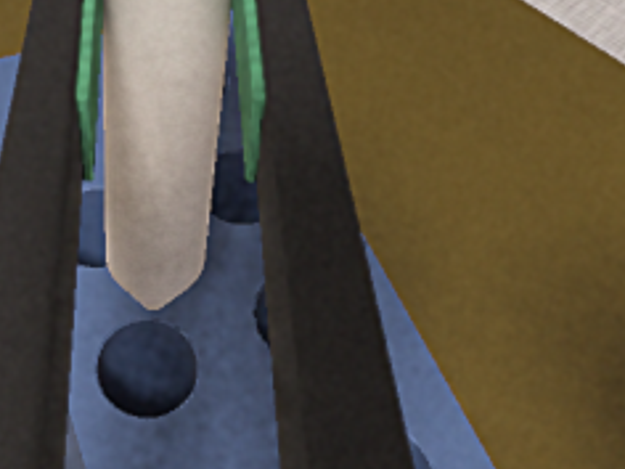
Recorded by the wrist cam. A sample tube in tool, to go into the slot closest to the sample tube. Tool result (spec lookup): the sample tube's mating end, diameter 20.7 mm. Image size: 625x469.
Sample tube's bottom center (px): (153, 299)
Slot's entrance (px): (147, 366)
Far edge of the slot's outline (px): (149, 319)
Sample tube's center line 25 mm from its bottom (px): (156, 236)
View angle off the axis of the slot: 26.2°
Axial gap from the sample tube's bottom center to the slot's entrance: 2.45 cm
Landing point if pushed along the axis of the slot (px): (150, 352)
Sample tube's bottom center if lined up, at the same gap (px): (149, 313)

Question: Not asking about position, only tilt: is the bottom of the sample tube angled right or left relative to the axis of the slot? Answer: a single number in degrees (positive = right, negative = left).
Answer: 0.0

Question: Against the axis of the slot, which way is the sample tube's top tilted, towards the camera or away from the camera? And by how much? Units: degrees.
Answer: 0.0°

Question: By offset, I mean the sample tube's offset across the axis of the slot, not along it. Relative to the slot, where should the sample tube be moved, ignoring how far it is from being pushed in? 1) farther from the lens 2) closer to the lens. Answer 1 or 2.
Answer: 2

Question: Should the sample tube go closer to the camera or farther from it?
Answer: Closer
